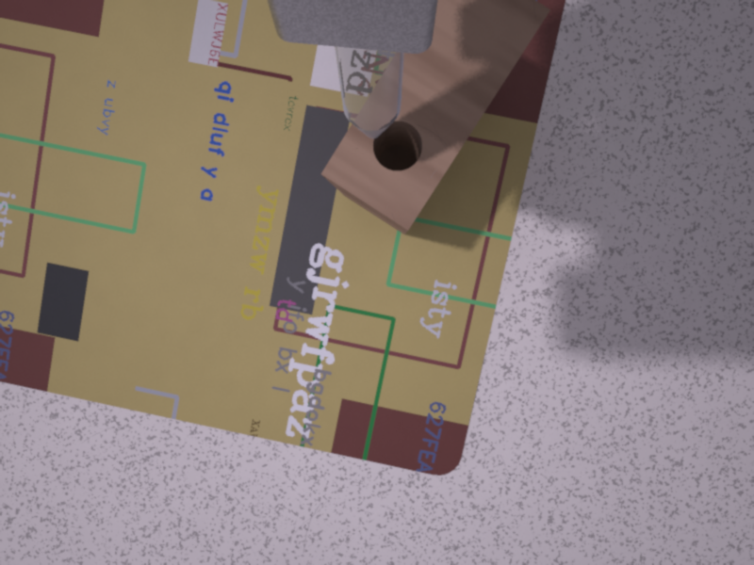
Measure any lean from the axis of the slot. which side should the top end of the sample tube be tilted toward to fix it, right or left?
left

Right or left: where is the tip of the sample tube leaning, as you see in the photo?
left

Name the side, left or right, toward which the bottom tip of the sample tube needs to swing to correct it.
right

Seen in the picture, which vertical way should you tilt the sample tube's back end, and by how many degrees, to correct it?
Down, 18°

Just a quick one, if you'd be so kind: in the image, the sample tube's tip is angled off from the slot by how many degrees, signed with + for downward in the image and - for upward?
+18°

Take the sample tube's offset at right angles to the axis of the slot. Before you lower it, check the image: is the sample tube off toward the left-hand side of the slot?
Yes
